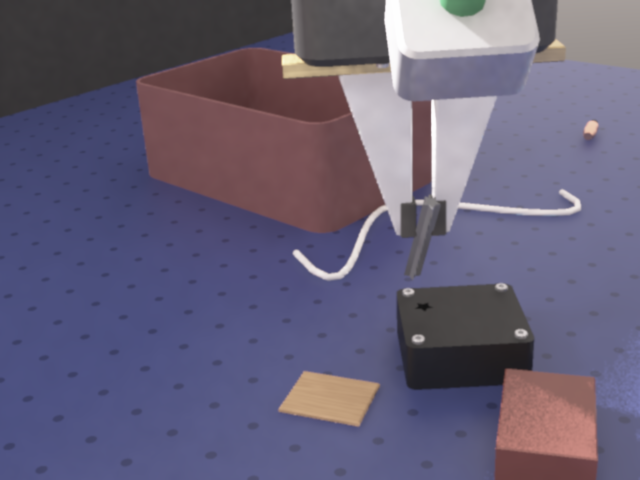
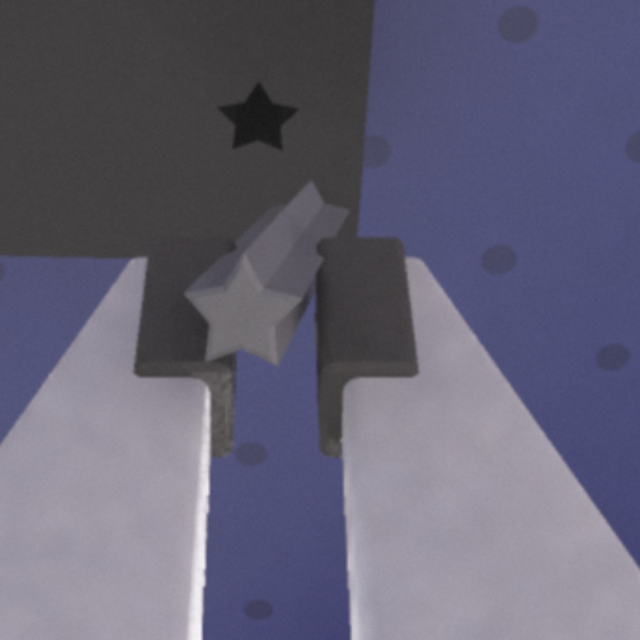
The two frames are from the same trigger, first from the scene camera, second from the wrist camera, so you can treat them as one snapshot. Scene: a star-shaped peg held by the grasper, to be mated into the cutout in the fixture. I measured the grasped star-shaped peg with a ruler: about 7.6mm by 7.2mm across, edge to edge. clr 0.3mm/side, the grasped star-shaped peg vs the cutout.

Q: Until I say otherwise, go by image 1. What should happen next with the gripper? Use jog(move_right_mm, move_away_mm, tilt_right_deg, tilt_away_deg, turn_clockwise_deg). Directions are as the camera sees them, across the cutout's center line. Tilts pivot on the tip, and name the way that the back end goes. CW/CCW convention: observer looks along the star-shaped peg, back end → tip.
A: jog(5.4, -0.8, -10, 26, 2)
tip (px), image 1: [411, 273]
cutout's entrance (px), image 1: [423, 306]
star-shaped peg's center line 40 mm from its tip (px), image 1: [427, 217]
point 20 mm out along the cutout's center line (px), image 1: [423, 268]
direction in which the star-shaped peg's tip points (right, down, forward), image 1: [-0.08, 0.62, 0.78]
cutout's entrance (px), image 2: [258, 119]
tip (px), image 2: [310, 220]
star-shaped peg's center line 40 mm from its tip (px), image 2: [260, 289]
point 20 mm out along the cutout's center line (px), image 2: [256, 226]
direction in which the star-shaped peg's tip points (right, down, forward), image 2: [0.11, -0.19, 0.98]
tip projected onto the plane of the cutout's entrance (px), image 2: [307, 132]
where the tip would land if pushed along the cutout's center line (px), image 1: [412, 305]
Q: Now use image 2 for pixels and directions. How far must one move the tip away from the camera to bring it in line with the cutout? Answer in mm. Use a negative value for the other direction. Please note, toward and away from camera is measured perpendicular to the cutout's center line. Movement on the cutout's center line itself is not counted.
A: -2
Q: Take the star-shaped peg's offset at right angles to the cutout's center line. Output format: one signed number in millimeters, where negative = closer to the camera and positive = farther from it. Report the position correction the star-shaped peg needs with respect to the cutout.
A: -2
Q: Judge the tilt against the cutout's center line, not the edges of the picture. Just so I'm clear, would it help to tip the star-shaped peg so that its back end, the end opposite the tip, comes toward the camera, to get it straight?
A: No
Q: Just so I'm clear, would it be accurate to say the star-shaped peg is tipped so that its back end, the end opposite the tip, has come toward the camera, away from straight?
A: Yes
